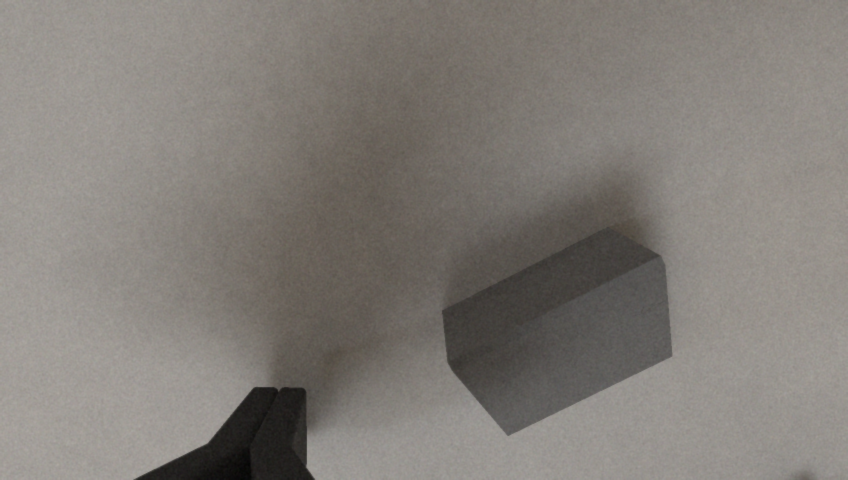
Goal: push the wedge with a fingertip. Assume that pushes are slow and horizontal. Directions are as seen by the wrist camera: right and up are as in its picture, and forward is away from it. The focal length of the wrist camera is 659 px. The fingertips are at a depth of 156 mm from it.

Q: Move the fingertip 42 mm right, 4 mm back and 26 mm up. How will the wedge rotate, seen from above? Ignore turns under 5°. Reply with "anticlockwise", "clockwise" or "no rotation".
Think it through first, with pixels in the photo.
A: The push goes from (279, 427) to (459, 320).
In the photo, it goes mostly right.
The center of mass is at (557, 329). Projected to the push's height, it's at (554, 325).
The push's line passes above the center of mass.
Pushing right, above the center of mass, turns it clockwise.
Answer: clockwise

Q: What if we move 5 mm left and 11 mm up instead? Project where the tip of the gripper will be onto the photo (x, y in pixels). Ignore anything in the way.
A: (258, 379)

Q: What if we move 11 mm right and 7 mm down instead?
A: (327, 457)
